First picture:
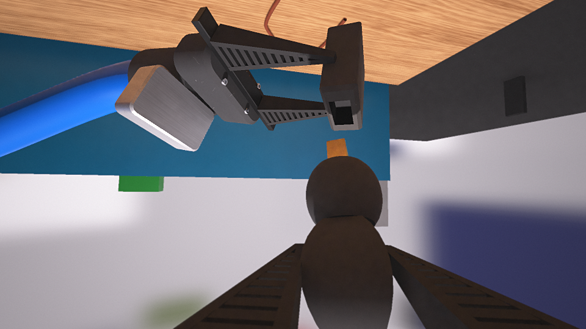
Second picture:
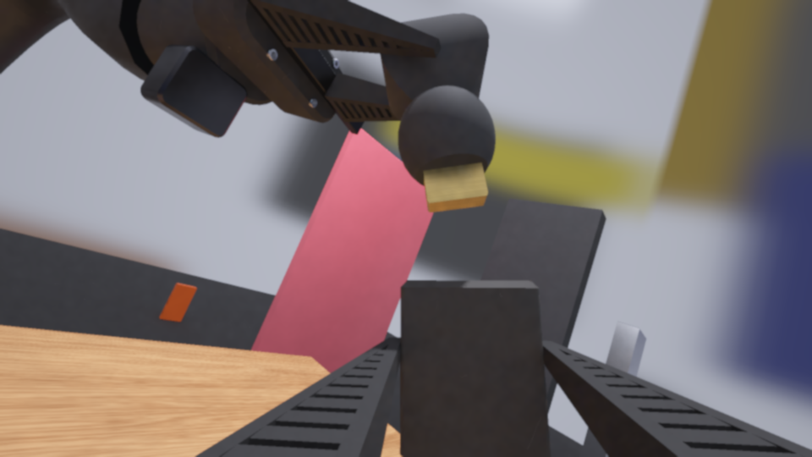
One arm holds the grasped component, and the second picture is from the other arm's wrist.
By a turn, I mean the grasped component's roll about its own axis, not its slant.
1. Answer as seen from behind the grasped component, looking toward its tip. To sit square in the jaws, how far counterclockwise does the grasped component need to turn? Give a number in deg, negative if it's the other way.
-13
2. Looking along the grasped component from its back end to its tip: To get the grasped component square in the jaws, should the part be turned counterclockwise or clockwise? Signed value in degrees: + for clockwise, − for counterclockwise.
13
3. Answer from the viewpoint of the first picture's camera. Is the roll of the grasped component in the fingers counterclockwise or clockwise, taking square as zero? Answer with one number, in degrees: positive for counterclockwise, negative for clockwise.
13
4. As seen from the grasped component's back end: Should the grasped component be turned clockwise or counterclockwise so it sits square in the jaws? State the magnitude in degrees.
clockwise, 13°
